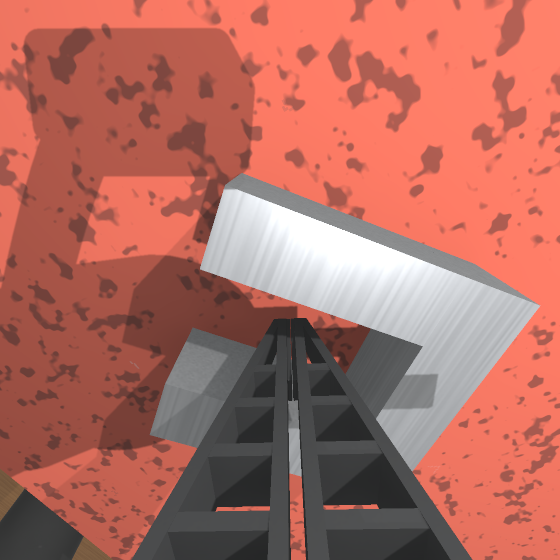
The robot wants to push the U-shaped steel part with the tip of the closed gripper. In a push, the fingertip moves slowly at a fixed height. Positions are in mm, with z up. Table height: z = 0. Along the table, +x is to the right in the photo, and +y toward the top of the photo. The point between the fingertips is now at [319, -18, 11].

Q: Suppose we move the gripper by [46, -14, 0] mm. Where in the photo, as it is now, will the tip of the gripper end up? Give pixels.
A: [413, 359]

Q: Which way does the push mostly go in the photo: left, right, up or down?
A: right

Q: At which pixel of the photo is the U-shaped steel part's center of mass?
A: [335, 350]

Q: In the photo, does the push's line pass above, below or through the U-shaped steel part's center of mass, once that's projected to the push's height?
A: Through it

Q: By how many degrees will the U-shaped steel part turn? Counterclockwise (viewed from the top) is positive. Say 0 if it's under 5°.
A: 0

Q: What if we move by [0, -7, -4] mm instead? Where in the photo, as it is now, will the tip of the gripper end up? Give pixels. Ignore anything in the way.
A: [290, 337]

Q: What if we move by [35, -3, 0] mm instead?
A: [386, 335]

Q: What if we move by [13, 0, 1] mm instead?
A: [326, 329]
